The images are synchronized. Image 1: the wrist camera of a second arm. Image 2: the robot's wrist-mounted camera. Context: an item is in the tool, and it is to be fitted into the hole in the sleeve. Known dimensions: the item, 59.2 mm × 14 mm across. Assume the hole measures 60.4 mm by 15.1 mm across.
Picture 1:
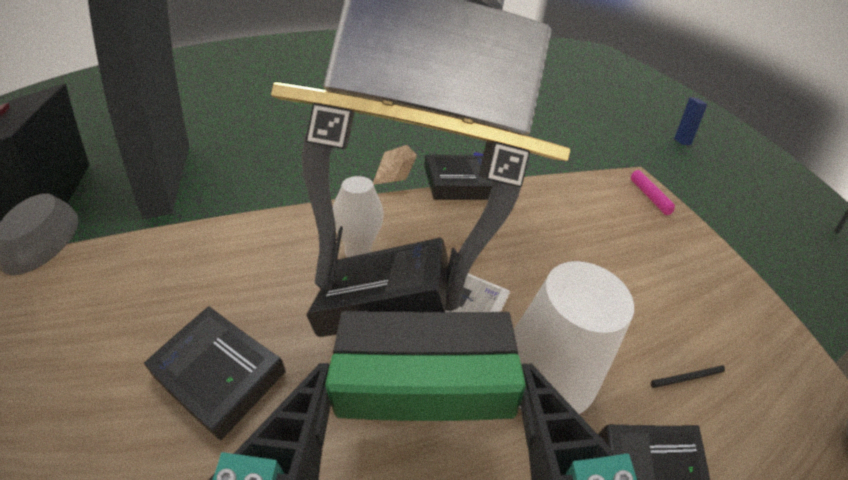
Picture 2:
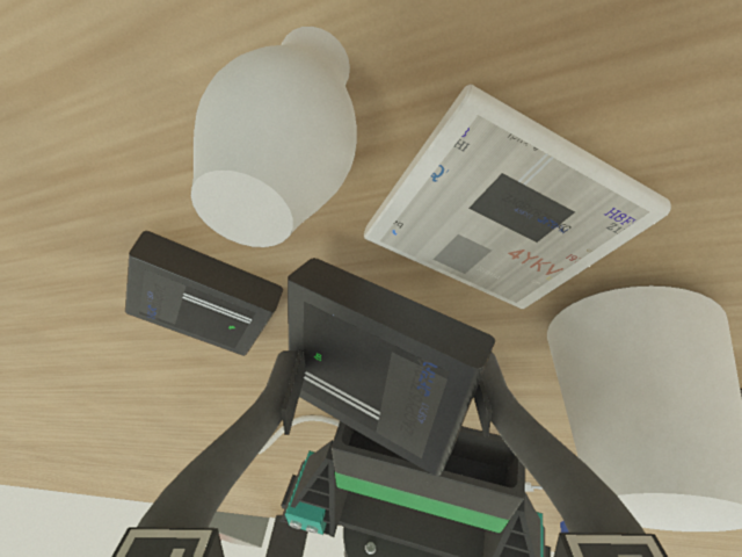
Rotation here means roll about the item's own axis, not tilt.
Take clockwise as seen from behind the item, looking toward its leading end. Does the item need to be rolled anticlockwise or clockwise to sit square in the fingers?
Anticlockwise
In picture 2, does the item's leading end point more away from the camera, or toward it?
Away
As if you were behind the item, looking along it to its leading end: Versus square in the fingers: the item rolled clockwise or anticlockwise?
Clockwise
